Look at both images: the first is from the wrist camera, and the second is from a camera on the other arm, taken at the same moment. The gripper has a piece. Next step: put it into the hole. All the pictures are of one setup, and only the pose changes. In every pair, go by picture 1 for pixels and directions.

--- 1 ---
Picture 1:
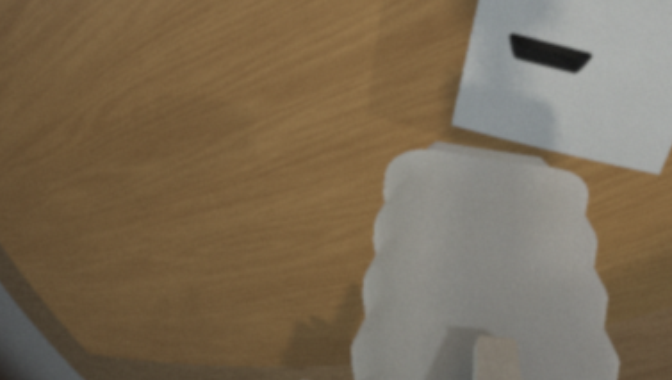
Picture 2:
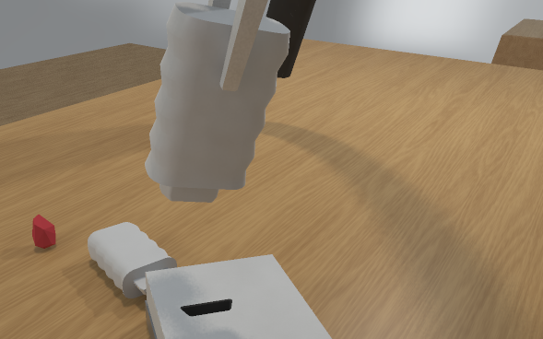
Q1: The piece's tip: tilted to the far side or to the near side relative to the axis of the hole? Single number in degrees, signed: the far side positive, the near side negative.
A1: -8

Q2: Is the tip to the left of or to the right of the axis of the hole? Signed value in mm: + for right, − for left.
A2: -11
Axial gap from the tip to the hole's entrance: 67 mm

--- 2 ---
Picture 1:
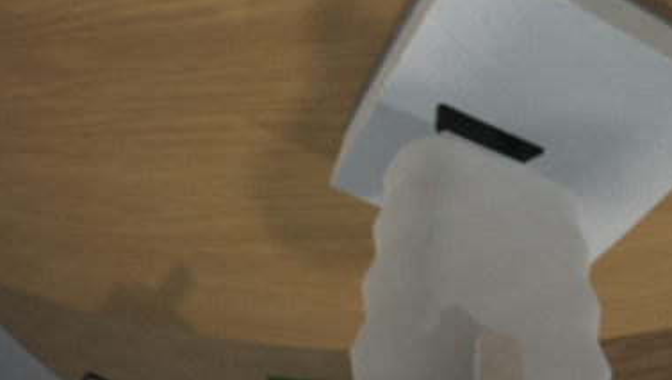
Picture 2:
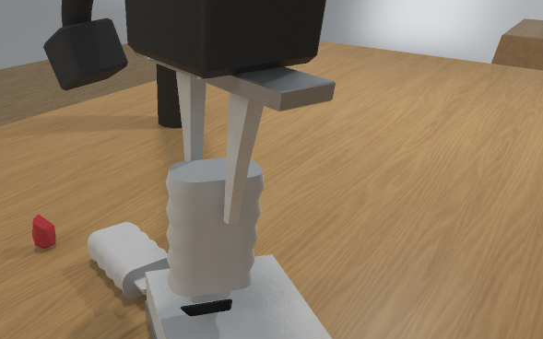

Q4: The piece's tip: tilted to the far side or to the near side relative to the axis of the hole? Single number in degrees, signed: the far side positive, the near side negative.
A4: 0

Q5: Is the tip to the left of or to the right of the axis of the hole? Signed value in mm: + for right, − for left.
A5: 0
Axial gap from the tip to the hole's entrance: 7 mm

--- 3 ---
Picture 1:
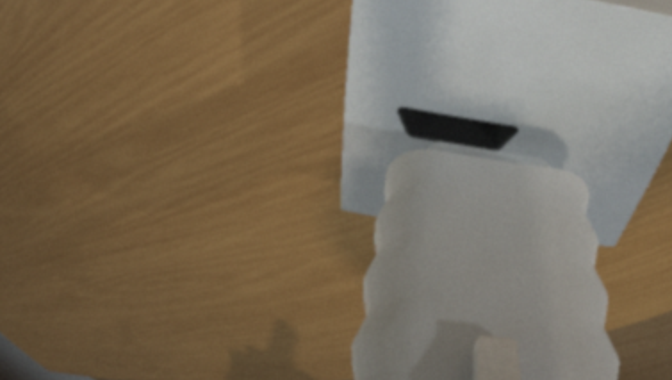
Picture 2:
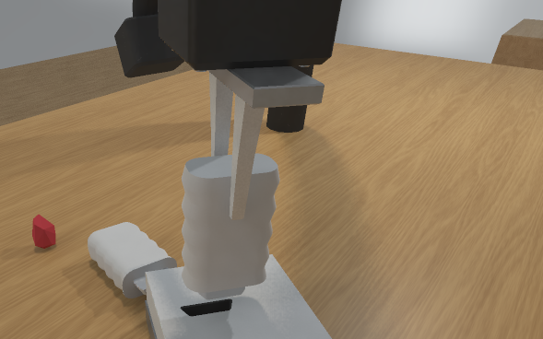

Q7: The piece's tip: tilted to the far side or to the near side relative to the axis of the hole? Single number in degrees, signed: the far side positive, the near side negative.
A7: 0

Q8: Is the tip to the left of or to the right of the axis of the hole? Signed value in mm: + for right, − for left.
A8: +7
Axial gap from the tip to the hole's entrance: 8 mm

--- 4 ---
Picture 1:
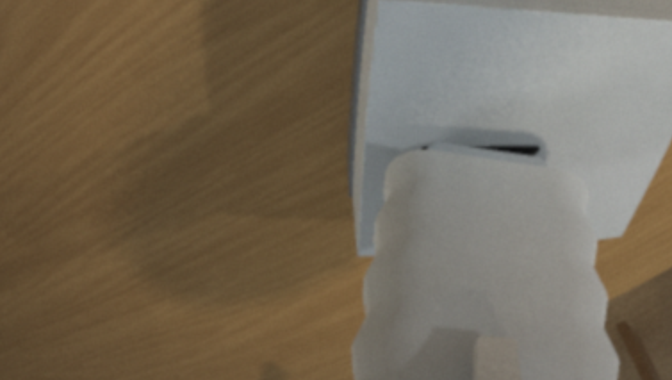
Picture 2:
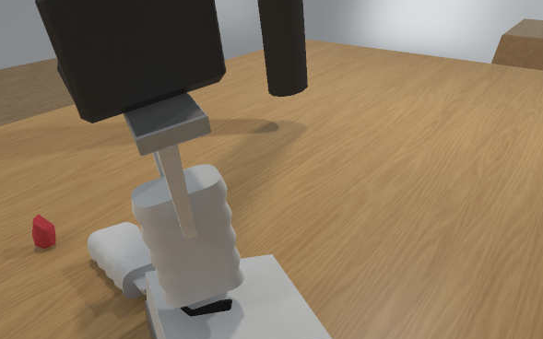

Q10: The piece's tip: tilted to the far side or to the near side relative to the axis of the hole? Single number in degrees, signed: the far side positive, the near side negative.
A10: +5

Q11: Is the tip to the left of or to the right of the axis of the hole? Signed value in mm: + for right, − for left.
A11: +1
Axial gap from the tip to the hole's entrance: 3 mm

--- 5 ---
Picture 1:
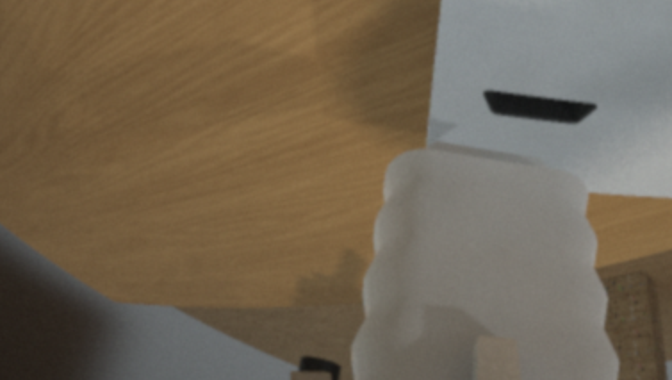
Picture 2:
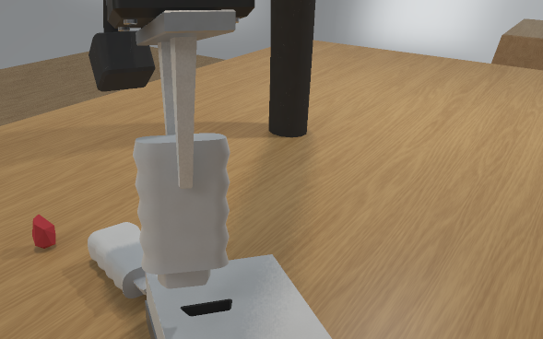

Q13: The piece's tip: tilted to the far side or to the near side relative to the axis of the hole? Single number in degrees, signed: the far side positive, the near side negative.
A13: +12

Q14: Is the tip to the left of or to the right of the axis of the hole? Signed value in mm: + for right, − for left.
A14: -12
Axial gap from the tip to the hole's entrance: 18 mm

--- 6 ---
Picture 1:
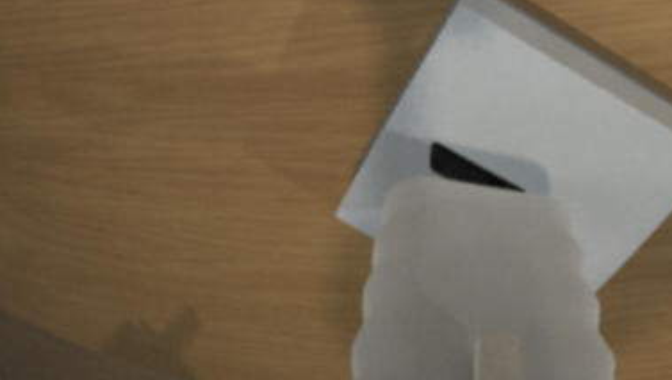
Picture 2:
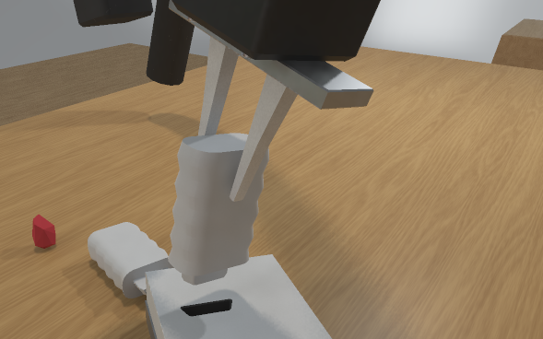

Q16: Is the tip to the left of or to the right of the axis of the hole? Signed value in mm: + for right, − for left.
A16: +2
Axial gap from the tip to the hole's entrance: 16 mm
